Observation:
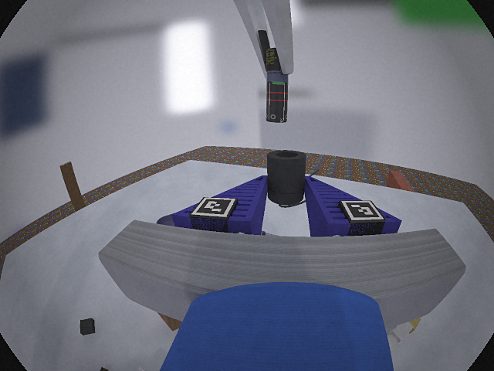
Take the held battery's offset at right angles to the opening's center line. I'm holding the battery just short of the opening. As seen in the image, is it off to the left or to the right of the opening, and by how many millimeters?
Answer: To the left, 6.7 mm
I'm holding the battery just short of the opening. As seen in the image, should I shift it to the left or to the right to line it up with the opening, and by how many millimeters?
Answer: To the right, 6.7 mm
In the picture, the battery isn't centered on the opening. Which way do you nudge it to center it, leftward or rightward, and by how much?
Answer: Rightward, 6.7 mm
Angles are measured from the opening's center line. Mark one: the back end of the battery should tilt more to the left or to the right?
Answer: left
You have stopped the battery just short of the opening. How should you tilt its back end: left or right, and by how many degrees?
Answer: Left, 4°
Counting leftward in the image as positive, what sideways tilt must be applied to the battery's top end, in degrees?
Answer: 4°
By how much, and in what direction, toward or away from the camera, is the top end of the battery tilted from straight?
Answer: 5° toward the camera
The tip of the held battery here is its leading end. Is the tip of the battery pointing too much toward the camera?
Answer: No
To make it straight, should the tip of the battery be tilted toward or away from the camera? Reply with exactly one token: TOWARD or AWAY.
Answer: TOWARD
